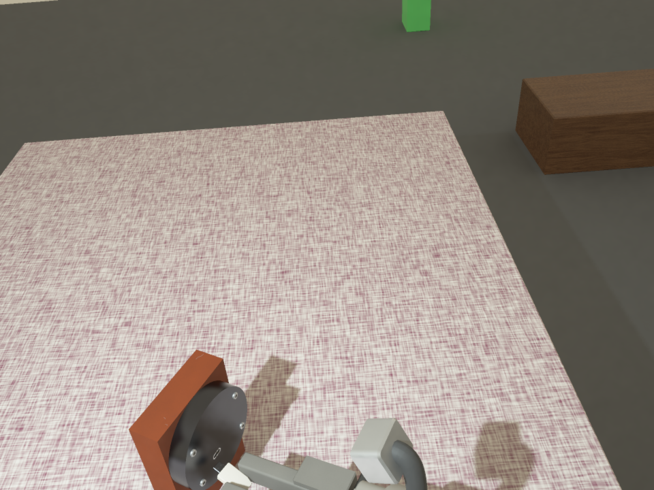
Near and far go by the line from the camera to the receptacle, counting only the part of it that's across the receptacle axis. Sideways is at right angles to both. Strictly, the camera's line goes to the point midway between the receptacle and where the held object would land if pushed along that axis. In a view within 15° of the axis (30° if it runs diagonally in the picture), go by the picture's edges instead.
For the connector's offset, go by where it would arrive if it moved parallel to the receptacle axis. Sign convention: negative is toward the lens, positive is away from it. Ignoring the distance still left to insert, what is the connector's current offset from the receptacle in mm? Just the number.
-3.6

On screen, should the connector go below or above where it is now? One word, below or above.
above

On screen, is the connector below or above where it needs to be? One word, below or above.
below

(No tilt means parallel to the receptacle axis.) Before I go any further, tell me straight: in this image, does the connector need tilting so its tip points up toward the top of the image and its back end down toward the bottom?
No

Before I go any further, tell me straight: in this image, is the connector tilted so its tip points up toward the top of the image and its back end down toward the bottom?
Yes

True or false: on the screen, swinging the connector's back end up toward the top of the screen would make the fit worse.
False

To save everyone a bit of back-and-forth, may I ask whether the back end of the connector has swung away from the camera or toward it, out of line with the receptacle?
Away

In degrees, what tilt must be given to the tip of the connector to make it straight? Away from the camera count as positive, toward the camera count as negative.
+13°

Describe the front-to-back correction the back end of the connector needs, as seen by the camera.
Leaning toward the camera
